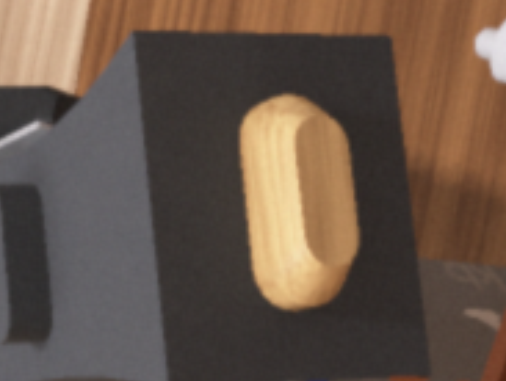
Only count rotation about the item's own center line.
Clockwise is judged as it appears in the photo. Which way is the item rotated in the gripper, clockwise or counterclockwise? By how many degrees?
Counterclockwise, 17.8°

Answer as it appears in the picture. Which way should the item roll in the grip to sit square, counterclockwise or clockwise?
Clockwise

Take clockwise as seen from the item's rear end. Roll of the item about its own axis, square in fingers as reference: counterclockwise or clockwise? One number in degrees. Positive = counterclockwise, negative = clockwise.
-17.8
